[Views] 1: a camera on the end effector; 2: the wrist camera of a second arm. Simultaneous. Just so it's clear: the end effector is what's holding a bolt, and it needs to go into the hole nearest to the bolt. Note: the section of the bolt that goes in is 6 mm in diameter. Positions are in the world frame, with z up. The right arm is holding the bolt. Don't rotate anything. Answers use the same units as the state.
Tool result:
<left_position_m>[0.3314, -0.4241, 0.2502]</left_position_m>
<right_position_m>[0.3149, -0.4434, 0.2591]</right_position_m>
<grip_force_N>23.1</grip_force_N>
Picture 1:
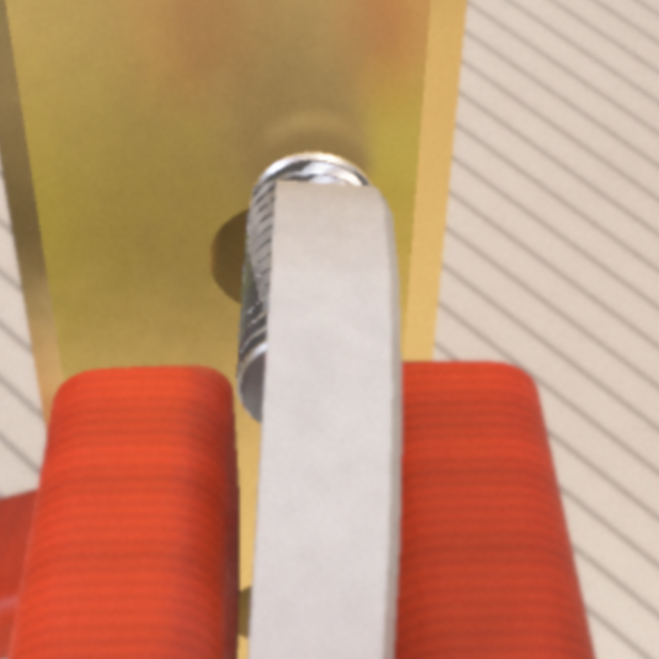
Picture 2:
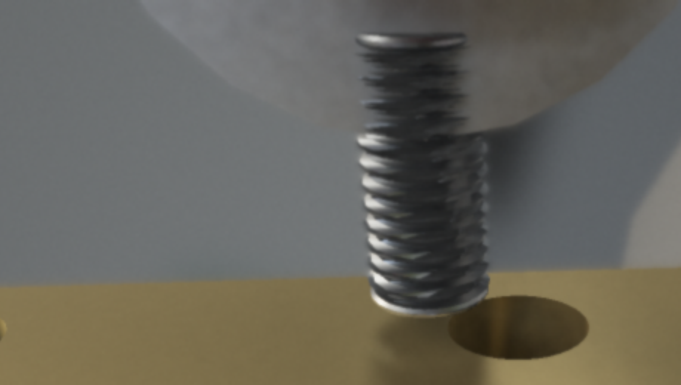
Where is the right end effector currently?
[0.3149, -0.4434, 0.2591]

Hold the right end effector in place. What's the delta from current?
[0.0000, 0.0000, 0.0000]
